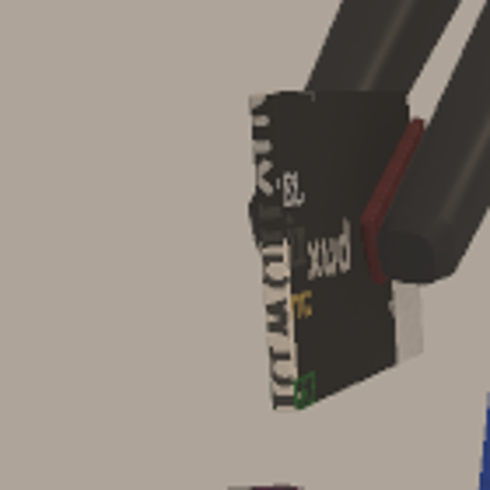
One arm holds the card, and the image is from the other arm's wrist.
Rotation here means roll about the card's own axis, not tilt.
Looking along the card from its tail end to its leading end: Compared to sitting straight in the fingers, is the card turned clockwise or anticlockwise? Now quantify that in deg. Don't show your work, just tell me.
8 deg clockwise
